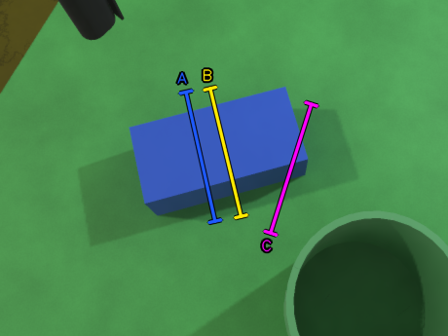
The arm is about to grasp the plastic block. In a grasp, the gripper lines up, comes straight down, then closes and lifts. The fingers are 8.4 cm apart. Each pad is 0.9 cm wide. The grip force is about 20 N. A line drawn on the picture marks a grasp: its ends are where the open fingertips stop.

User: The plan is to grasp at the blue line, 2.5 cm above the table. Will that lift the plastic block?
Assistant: Yes.
